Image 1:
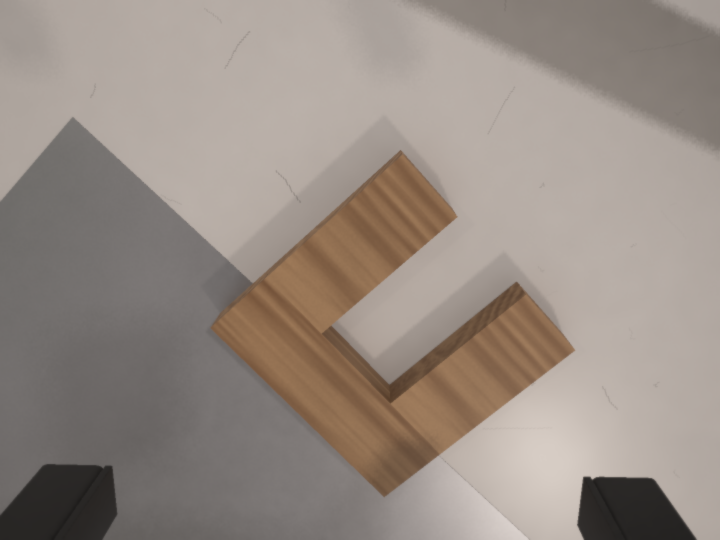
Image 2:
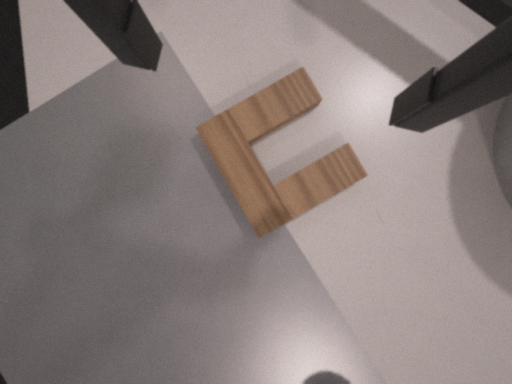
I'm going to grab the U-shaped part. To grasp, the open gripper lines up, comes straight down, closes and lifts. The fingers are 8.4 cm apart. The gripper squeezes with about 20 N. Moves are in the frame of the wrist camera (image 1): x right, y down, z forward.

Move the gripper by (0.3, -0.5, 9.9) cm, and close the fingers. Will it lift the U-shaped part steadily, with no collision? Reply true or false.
false
